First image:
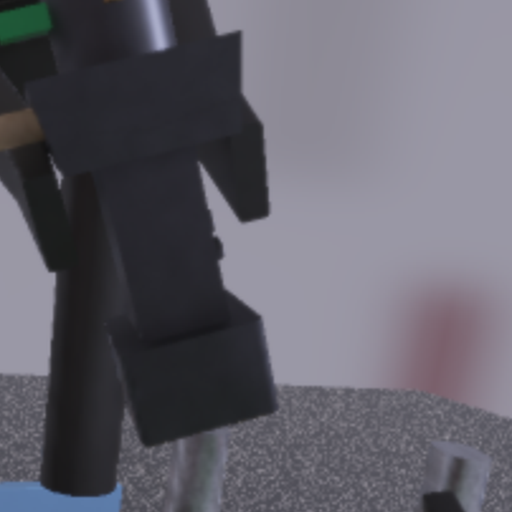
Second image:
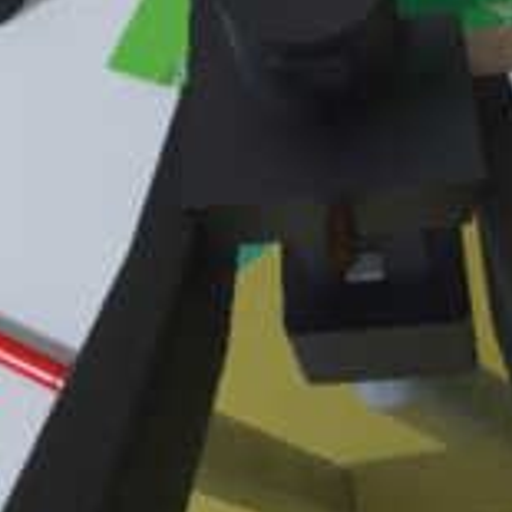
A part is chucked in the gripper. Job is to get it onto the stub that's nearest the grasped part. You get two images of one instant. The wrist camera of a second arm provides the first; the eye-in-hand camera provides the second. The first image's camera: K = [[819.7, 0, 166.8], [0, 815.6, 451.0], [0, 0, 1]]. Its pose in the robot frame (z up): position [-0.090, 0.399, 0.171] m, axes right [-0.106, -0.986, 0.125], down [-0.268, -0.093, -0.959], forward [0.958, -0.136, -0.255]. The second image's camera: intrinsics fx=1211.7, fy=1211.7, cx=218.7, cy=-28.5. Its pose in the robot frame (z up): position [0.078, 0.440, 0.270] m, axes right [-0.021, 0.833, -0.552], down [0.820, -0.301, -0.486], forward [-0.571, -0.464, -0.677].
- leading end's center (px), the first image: (196, 404)
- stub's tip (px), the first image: (202, 425)
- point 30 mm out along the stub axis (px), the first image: (230, 229)
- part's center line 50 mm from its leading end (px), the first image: (111, 35)
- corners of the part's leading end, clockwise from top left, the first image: (123, 398), (240, 367), (281, 412), (143, 450)
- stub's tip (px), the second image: (384, 357)
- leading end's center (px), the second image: (383, 284)
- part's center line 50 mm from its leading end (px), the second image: (316, 16)
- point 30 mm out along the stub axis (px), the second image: (245, 275)
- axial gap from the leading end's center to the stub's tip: 4 mm
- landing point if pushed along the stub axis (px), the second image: (401, 296)
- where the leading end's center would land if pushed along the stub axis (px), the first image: (192, 434)
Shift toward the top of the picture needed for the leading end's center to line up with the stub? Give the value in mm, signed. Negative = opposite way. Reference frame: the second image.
-7
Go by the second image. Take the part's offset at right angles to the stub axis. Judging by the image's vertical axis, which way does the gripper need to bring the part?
Down
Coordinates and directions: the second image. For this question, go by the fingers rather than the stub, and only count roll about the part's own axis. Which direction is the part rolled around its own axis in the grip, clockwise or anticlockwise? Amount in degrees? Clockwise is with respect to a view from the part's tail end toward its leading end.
0°
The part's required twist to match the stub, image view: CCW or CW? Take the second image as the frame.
CW
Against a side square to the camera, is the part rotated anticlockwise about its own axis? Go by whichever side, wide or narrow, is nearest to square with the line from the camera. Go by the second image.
no
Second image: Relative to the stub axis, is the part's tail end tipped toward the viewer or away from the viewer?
toward
